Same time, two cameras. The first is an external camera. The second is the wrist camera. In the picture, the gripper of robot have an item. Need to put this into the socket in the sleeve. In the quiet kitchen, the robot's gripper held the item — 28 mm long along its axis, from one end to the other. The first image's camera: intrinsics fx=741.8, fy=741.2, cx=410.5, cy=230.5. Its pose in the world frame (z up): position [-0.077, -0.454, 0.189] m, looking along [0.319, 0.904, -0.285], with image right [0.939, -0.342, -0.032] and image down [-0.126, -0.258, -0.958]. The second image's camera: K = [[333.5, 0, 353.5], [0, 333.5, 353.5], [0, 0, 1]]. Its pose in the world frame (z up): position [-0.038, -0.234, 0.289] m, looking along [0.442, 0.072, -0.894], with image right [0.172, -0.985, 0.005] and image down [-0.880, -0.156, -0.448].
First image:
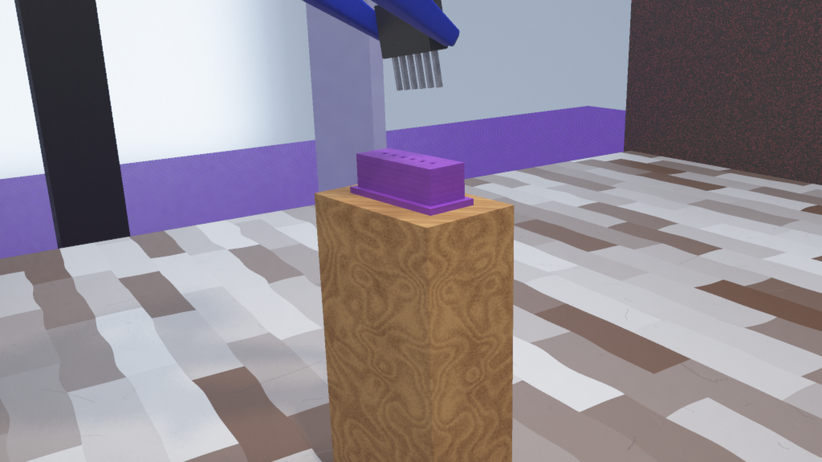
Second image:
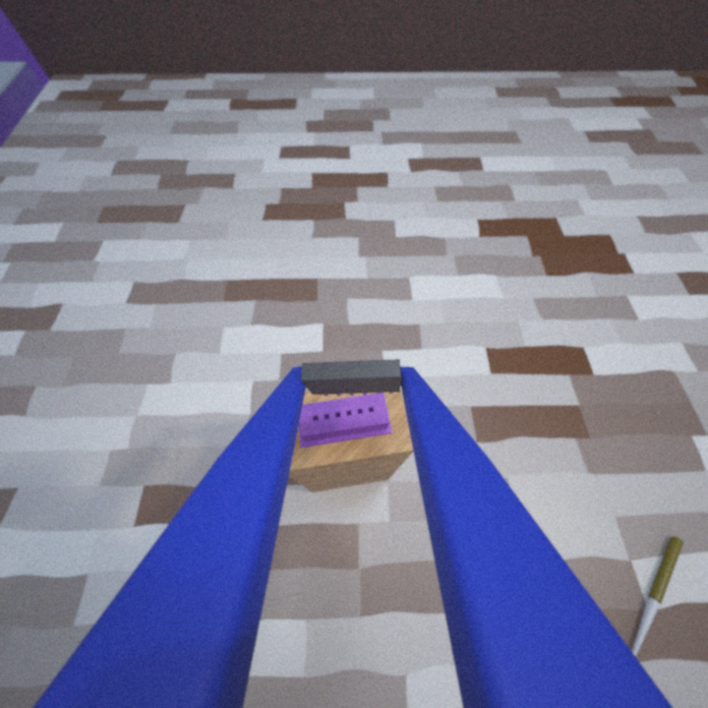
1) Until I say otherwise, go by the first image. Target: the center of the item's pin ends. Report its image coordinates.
x=418, y=88
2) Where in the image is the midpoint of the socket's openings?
x=407, y=157
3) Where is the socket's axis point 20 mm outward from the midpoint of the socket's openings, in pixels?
x=405, y=97
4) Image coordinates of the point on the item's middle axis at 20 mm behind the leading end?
x=409, y=24
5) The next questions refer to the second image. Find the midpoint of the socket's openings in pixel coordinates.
x=343, y=413
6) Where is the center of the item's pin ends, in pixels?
x=358, y=393
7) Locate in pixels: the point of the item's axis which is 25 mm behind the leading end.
x=351, y=373
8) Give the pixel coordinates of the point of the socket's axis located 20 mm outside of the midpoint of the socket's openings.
x=342, y=399
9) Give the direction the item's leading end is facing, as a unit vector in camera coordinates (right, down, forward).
[0.10, 0.37, 0.92]
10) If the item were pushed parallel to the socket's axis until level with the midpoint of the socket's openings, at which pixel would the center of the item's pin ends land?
x=357, y=410
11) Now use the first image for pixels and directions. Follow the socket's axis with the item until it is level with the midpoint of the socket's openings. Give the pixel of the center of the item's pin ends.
x=420, y=160
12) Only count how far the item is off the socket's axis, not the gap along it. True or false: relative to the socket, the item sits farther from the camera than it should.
False
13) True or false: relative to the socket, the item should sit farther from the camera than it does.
True
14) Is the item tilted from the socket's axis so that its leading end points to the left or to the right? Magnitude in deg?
right, 7 deg
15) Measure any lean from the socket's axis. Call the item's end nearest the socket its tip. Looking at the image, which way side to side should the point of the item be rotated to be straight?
Left
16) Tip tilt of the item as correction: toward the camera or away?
As correction, the tip should be tilted 3° away from the camera.
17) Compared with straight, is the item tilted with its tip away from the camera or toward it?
It's tilted with its tip toward the camera.
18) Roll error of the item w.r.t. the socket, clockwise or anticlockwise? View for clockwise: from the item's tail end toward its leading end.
clockwise
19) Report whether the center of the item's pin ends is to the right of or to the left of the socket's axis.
right
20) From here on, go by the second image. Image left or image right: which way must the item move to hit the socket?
Image left
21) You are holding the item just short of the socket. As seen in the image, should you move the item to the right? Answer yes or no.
No
